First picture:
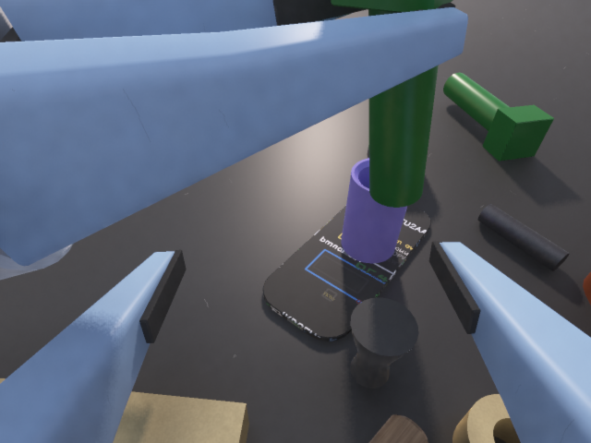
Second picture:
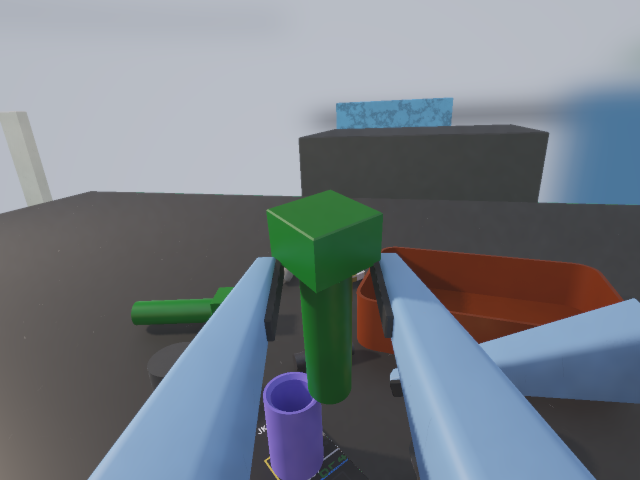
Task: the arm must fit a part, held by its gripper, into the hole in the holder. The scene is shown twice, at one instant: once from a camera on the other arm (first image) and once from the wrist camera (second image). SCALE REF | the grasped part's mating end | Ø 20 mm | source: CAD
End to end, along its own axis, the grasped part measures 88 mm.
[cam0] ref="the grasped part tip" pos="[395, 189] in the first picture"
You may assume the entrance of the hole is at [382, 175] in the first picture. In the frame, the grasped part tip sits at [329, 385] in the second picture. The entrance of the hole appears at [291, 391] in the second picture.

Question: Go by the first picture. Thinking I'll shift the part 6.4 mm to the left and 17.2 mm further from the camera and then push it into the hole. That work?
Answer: No. Tilt the part's top 8° to the right and 5° further from the camera, pivoting on its leading end. Then make that move, and slide it straight in.
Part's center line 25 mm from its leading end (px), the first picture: [398, 133]
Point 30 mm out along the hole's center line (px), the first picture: [396, 110]
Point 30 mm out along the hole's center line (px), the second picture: [287, 337]
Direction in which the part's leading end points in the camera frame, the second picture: [0.04, 0.87, 0.49]
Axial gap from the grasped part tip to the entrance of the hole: 6.3 mm
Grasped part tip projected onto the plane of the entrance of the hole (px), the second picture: [330, 395]
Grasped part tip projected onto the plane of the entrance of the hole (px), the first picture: [392, 202]
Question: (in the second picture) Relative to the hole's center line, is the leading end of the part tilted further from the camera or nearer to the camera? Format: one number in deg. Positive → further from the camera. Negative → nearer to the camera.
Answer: 10
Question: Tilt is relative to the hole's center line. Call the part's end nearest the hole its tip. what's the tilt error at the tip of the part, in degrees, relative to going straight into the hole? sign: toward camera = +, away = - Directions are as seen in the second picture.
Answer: -10°
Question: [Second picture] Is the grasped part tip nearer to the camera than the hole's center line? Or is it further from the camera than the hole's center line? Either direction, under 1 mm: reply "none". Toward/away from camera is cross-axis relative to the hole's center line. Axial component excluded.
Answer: Nearer
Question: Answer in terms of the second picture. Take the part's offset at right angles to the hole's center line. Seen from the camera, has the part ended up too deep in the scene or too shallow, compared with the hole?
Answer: Too shallow
